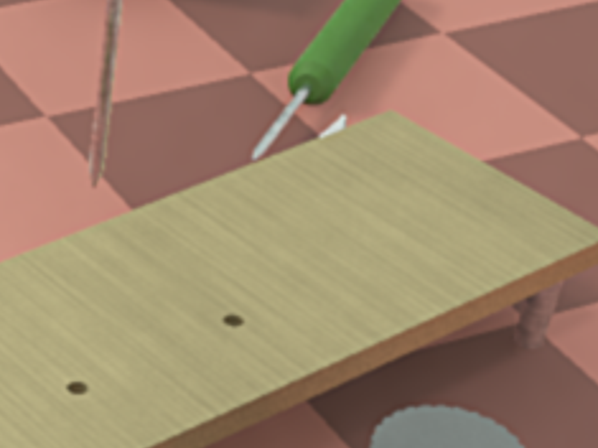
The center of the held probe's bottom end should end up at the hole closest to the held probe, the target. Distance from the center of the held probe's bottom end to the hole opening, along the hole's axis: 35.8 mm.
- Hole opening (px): x=77, y=388
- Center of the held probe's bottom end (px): x=93, y=188
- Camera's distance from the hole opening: 26.9 cm
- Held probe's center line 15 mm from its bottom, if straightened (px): x=103, y=87
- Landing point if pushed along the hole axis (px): x=73, y=397

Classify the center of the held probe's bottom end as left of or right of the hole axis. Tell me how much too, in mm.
0.4 mm left

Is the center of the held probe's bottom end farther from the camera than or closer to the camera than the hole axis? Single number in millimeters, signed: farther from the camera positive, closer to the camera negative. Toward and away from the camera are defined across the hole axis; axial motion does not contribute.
-2.4

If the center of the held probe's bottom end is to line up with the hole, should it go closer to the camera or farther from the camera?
Farther
